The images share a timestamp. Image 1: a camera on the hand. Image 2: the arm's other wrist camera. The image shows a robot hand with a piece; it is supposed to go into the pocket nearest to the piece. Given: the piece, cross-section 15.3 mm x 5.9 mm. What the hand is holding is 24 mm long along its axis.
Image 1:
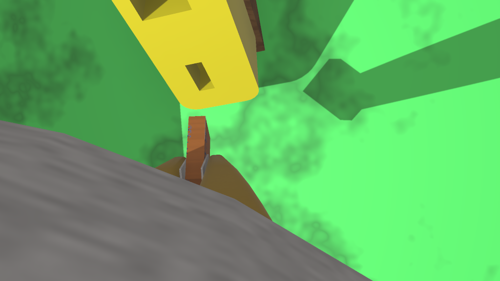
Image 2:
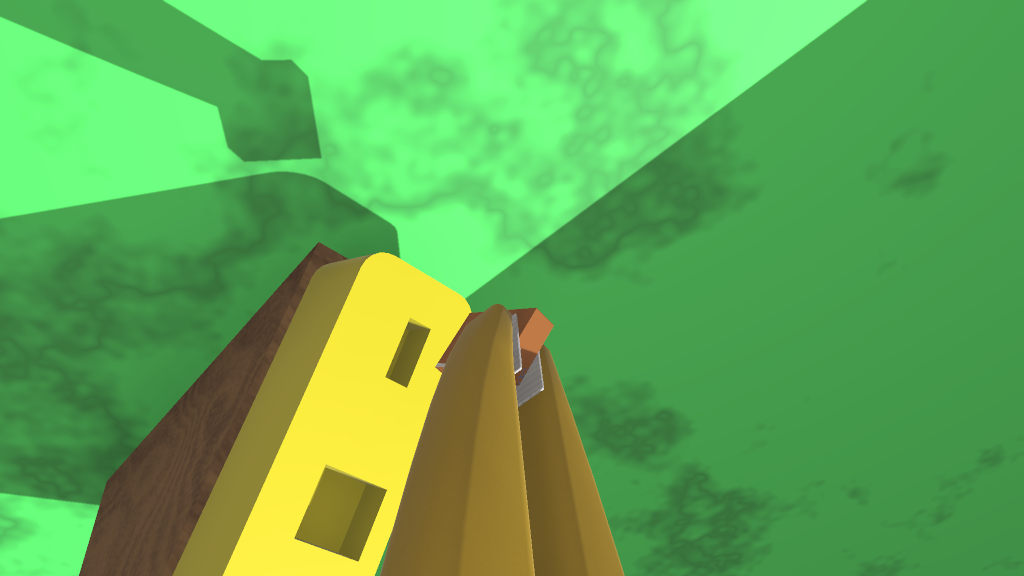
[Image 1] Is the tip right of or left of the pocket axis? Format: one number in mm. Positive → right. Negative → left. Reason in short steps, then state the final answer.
Tip at (199, 127), pocket at (200, 77)
Gap along the axis ≈ 23.3 mm
Pushed straight in, it lands at (201, 78)
Its miss has a component of 1.2 px right
Scale that way ≈ 2.55 px/mm
Offset = 1.2 / 2.55 = 0.5 mm
Answer: 0.5

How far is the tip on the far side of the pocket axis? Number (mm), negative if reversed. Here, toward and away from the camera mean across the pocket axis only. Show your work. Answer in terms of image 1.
Image 1: tip at (199, 127), pocket at (200, 77)
Image 2: tip at (461, 347), pocket at (408, 352)
Let g be the gap along the axis, d the offset away from image 1's camera, and s the offset to the right in image 1
s ≈ 0.5 mm
In image 1 it looks 18.4 mm out along the axis: 0.76 g + 0.65 d = 18.4
In image 2 it looks -1.0 mm across the axis (down is positive): -0.69 d - 0.72 s = -1.0
Solving: g = 23.4 mm, d = 0.9 mm
Answer: 0.9

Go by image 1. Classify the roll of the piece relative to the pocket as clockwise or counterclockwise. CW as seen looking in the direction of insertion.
Clockwise

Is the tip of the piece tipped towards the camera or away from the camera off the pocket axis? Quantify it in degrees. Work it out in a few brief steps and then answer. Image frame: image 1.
If it were straight, the piece would be seen about 56° from end-on
It's seen about 57° from end-on
Its back end leans 57 - 56 = 1° away from the camera, so its tip points towards the camera
Answer: 1° towards
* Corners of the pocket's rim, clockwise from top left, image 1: (184, 65), (201, 62), (214, 88), (199, 91)
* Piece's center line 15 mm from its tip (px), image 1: (198, 164)
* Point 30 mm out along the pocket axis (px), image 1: (198, 141)
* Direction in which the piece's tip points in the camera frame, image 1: [-0.03, -0.85, 0.52]
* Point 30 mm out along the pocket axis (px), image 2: (476, 351)
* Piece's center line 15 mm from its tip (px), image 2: (500, 346)
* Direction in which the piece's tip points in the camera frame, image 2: [-0.60, 0.07, 0.80]
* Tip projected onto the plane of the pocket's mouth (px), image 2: (409, 348)
